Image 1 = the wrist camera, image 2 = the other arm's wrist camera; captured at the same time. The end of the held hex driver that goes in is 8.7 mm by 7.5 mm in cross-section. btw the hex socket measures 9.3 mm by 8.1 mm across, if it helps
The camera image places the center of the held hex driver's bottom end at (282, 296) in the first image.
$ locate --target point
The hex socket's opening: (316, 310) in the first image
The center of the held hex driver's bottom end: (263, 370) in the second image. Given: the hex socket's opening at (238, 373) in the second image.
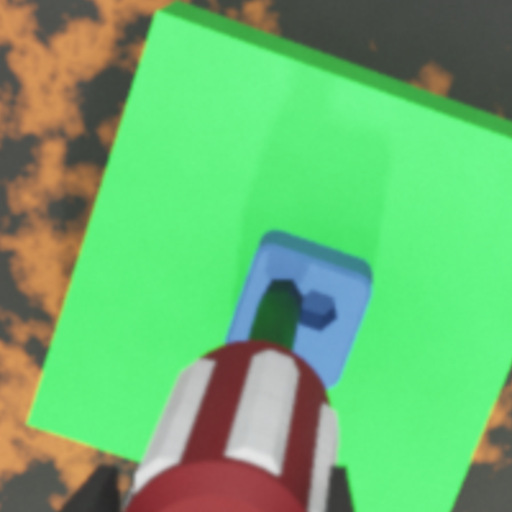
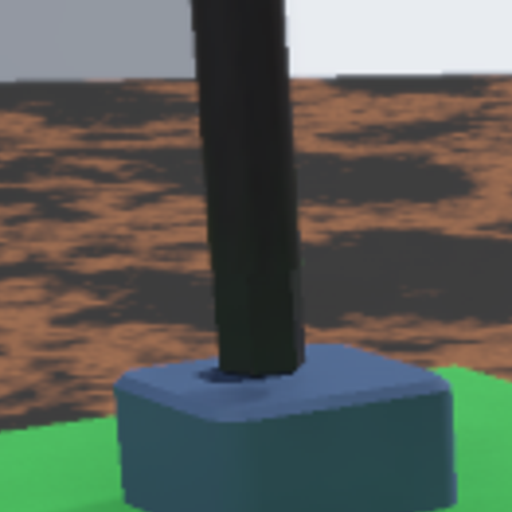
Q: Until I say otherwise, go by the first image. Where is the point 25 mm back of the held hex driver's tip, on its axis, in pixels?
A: (271, 338)
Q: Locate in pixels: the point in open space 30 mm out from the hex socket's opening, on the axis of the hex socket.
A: (307, 364)
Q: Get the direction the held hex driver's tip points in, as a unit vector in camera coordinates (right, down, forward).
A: [0.00, -0.26, 0.97]
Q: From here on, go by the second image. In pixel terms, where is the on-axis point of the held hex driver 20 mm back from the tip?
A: (248, 160)
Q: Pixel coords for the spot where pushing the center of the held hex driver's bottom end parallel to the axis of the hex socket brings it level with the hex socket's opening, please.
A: (264, 387)
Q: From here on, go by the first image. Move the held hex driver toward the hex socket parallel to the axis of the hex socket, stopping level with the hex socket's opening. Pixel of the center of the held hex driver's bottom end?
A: (283, 293)
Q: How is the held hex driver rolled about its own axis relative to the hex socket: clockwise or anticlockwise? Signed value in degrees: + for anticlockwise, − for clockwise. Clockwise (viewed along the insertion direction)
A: 20
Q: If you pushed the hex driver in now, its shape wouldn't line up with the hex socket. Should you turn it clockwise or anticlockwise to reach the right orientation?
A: Turn it clockwise.
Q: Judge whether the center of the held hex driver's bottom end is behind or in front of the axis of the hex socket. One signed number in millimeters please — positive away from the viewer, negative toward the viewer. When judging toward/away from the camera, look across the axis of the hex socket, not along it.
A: -2
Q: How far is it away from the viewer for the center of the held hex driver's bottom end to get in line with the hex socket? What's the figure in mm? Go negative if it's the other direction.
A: 2
